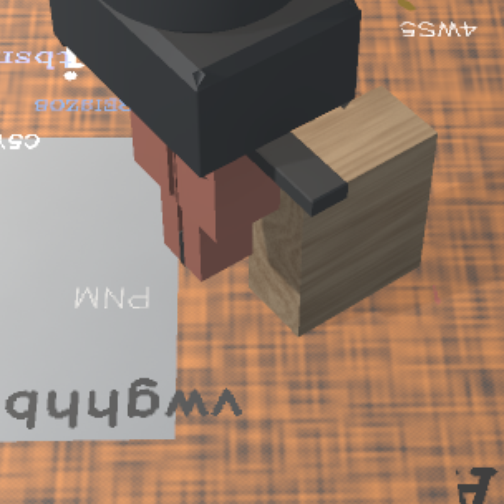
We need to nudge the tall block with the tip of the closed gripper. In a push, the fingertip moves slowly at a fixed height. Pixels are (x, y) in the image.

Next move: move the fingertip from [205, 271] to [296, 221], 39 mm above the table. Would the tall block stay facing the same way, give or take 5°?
Yes
